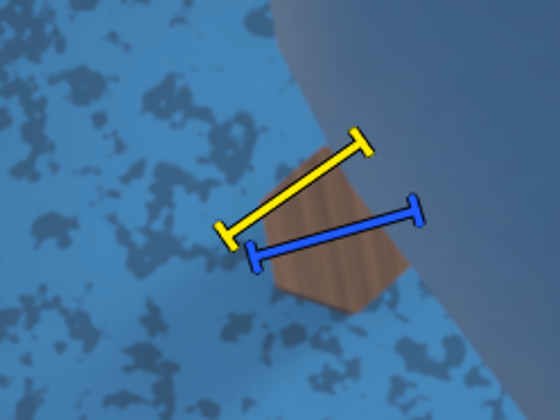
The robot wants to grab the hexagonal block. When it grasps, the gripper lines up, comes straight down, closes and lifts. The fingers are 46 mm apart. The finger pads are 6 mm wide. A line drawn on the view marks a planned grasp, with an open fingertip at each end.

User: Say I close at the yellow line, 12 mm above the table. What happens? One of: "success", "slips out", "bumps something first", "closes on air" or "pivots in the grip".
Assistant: slips out
